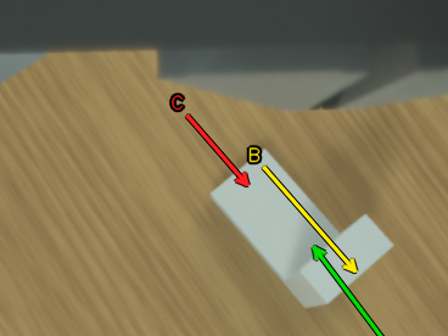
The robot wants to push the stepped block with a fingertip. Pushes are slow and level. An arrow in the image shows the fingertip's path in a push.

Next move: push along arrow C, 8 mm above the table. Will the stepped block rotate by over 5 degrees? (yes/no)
no
